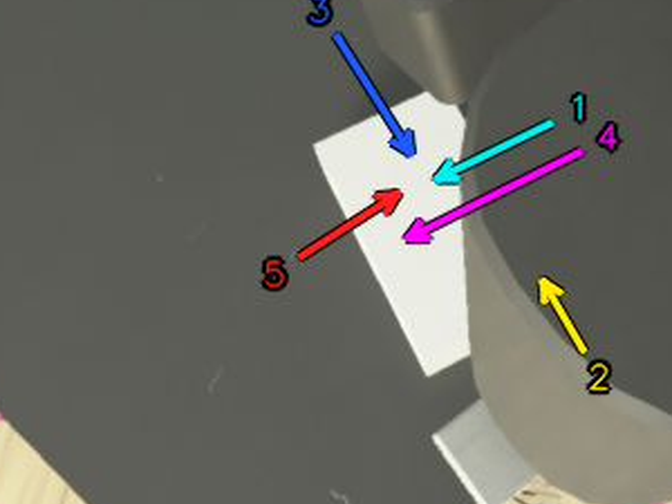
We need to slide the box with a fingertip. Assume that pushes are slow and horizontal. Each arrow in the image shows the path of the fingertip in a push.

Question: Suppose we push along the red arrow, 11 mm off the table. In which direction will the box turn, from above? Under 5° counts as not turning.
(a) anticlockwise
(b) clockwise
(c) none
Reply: b
